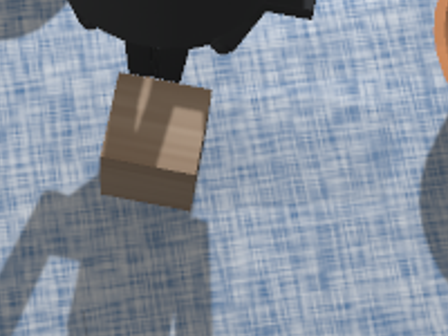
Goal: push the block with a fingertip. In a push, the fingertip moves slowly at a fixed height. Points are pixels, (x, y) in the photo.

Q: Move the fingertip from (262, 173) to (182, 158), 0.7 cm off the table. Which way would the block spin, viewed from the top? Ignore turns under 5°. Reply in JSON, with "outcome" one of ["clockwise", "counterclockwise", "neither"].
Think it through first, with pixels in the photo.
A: In the photo, it goes mostly left.
The center of mass is at (155, 142). Projected to the push's height, it's at (154, 153).
The push's line passes through the center of mass.
Pushing left, through the center of mass, slides it with almost no turn.
Answer: {"outcome": "neither"}
